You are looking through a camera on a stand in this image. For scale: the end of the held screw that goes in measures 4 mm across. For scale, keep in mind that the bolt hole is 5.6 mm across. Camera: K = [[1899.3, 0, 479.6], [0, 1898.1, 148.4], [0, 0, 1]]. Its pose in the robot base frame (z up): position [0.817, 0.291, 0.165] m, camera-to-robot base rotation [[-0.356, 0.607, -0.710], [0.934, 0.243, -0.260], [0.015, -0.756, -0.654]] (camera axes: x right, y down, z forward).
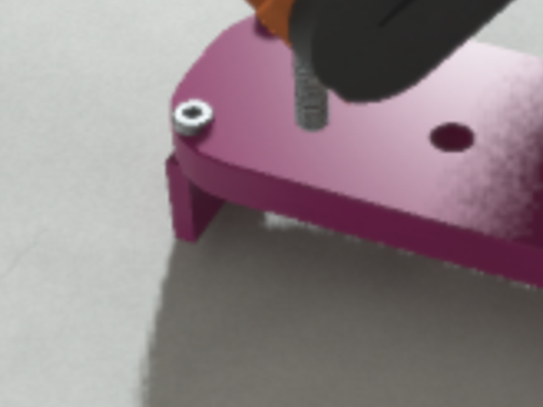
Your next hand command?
Swing the held screw's tail end 2 degrees to the left and 10 degrees further from the camera, pivoting on its tip. Shift the held screw 16.0 mm to the right and 7.9 mm further from the camera. Then guide it straight in.
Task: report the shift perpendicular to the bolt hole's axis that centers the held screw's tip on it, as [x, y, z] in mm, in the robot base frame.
[-13.8, 11.5, 0.0]
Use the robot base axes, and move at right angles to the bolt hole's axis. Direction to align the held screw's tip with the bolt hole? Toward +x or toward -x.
-x
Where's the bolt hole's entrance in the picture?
(452, 137)
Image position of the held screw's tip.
(312, 119)
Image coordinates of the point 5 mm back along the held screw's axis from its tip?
(312, 90)
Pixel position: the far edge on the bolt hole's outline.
(451, 122)
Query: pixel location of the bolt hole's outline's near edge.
(453, 152)
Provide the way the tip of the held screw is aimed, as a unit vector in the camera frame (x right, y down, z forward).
[-0.06, 0.63, 0.78]
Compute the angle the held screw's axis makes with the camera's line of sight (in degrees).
40
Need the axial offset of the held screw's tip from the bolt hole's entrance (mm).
9.9
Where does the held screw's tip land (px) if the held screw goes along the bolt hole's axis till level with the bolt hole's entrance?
(316, 185)
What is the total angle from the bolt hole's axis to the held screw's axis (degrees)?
10
